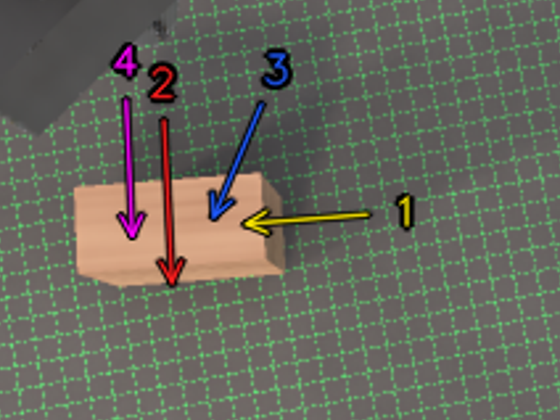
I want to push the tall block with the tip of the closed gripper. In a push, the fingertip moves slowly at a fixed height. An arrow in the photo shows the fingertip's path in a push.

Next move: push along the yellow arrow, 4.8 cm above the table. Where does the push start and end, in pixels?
From (368, 214) to (246, 223)

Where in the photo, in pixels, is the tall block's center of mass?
(185, 232)

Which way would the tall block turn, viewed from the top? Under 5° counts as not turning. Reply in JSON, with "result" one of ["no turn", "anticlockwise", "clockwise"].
{"result": "no turn"}
